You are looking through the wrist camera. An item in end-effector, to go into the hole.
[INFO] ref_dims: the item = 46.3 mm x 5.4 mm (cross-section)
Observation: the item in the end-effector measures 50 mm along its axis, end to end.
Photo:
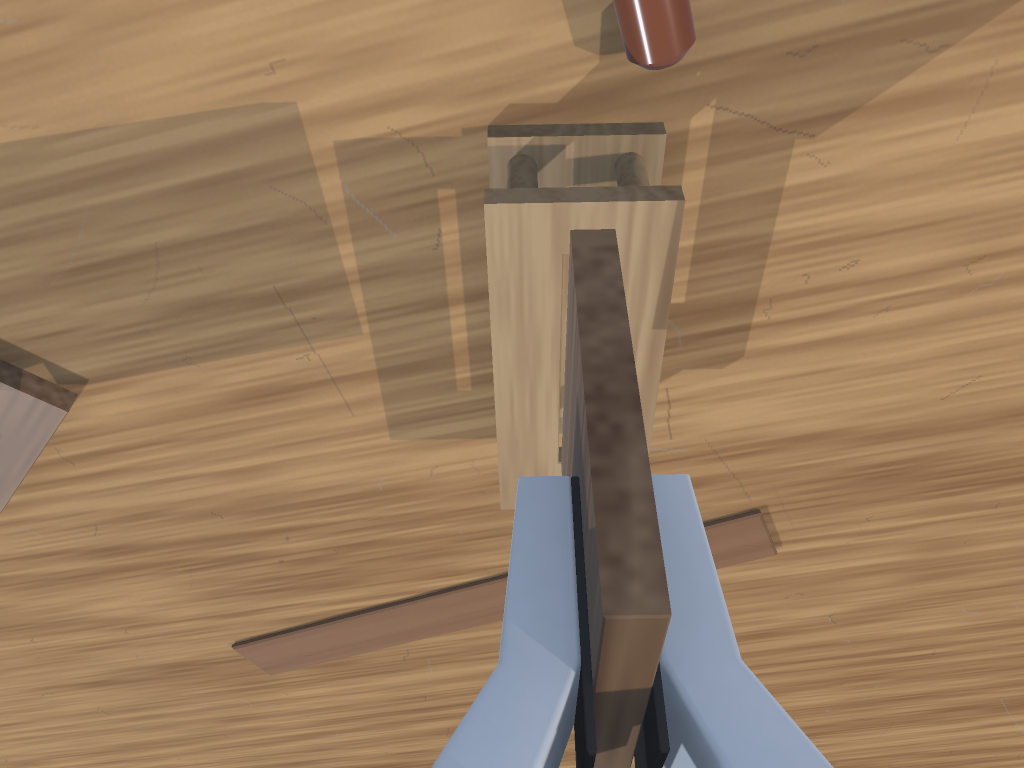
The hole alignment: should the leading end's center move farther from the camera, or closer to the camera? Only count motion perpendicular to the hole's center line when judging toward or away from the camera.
farther
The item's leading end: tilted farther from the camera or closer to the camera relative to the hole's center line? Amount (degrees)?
closer, 3.7°
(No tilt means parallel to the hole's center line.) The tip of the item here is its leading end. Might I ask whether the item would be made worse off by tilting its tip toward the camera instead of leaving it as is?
Yes
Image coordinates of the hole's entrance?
[581, 371]
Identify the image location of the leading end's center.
[584, 363]
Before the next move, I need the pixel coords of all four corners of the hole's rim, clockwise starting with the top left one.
[563, 255], [610, 254], [595, 462], [558, 463]
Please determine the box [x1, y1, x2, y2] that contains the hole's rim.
[558, 254, 610, 463]
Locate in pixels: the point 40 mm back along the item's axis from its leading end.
[607, 633]
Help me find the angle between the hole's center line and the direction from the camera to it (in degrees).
43.4°
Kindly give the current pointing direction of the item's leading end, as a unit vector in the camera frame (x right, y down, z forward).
[-0.01, -0.74, 0.67]
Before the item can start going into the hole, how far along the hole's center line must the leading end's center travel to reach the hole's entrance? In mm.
17.7 mm
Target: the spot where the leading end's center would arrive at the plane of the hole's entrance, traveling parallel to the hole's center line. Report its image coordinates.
[577, 286]
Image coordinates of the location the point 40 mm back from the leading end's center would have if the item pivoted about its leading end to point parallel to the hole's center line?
[607, 621]
